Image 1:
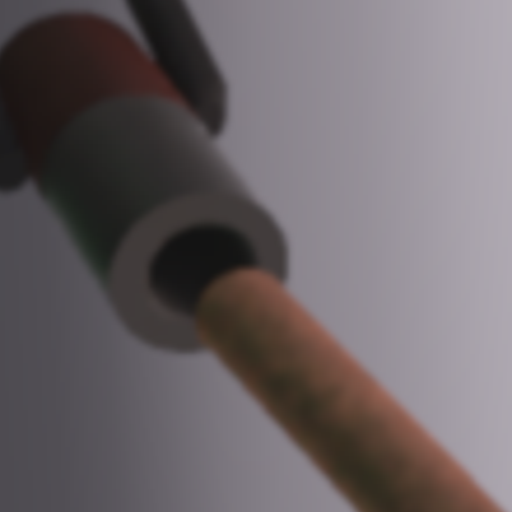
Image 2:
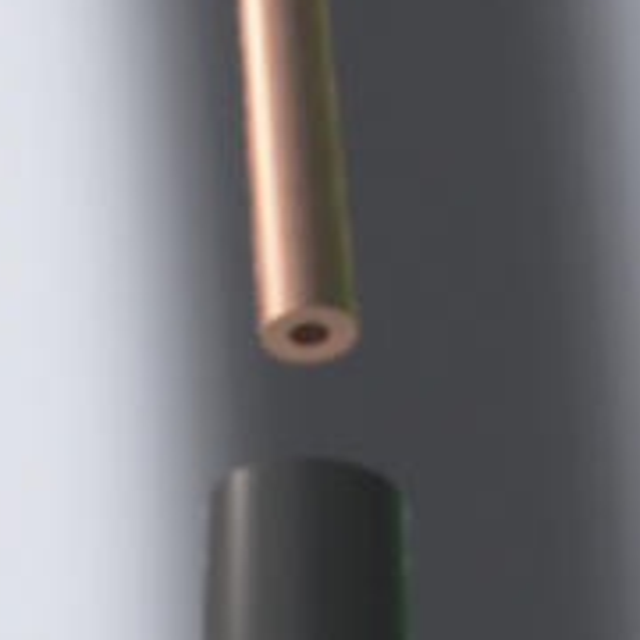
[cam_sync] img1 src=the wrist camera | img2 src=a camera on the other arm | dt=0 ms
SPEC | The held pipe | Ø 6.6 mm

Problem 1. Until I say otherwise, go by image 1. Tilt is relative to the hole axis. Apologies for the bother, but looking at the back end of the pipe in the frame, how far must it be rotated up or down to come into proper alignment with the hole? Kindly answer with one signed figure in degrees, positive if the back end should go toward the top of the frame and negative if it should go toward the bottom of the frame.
-2°
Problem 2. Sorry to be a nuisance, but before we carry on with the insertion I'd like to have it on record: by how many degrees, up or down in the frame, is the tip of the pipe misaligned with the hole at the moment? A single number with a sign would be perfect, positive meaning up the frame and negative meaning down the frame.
-2°
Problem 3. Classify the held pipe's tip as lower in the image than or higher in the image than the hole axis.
higher
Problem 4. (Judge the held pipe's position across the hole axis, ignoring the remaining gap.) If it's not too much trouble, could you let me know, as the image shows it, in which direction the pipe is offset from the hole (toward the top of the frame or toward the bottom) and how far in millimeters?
Toward the top of the frame, 2.6 mm
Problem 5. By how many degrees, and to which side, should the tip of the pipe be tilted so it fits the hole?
4° to the right
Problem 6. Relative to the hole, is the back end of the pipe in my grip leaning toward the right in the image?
Yes
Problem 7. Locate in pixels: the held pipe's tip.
(241, 313)
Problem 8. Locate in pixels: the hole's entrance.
(200, 273)
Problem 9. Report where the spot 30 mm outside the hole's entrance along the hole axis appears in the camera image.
(333, 462)
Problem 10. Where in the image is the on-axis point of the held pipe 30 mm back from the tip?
(414, 495)
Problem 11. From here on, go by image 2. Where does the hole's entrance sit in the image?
(305, 510)
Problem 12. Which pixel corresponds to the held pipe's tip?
(309, 334)
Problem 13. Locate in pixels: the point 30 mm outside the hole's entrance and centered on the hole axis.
(305, 153)
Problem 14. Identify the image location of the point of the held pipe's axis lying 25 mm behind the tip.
(286, 53)
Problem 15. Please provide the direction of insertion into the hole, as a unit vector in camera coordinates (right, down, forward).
[0.00, 0.74, -0.68]
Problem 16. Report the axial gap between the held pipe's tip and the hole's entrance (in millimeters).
12.0 mm
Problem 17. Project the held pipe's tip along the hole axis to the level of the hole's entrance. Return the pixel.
(309, 489)
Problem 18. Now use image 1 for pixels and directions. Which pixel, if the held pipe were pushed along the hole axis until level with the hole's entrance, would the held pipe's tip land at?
(192, 243)
